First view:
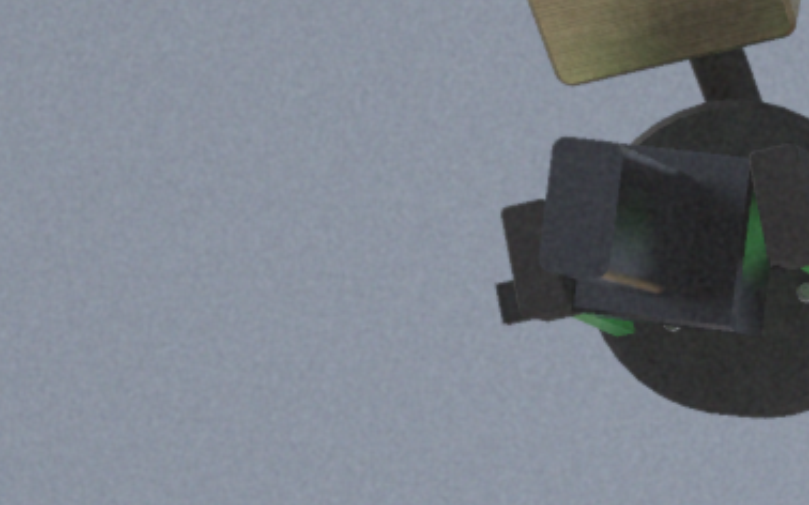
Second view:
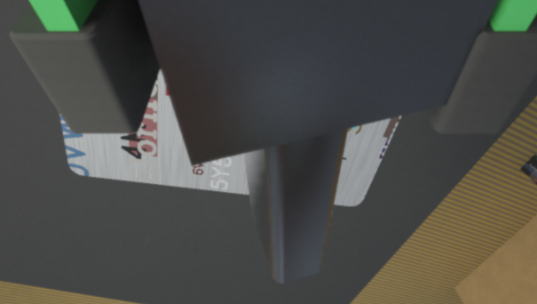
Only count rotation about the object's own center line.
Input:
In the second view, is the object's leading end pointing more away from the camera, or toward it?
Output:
Away
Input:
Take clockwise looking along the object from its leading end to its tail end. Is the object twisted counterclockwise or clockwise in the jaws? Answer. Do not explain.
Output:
Clockwise
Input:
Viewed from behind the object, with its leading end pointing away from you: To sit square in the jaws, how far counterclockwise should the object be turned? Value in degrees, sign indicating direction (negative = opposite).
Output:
-19
